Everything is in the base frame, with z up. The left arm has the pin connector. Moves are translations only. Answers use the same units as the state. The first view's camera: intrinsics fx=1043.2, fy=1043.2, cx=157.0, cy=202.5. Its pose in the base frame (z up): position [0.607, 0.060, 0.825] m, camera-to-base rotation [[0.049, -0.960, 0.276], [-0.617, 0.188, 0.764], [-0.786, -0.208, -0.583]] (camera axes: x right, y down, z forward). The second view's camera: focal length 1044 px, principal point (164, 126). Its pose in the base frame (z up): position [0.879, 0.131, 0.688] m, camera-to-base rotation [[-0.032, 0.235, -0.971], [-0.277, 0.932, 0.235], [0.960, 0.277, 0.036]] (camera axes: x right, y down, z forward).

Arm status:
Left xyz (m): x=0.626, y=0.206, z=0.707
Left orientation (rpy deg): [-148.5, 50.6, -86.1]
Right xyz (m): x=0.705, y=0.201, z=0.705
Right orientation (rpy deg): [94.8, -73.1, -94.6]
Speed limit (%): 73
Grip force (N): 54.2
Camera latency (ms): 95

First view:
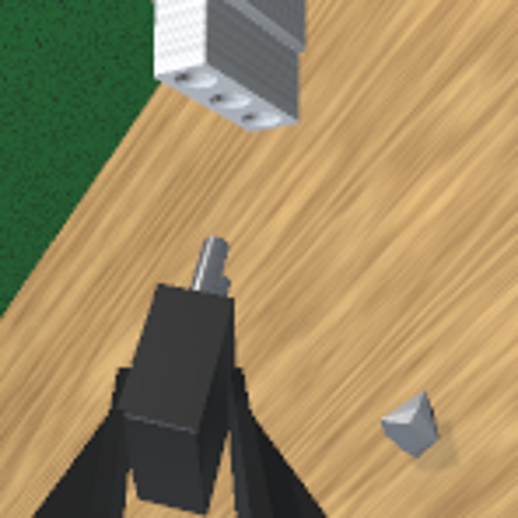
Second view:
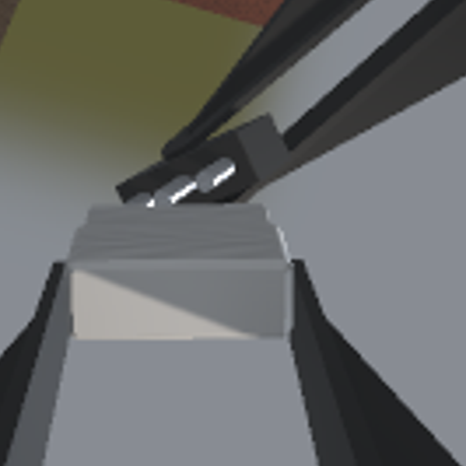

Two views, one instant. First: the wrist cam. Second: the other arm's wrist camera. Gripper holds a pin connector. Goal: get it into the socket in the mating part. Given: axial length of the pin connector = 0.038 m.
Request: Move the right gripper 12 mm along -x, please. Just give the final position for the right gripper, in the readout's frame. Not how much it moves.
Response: x=0.693, y=0.201, z=0.705
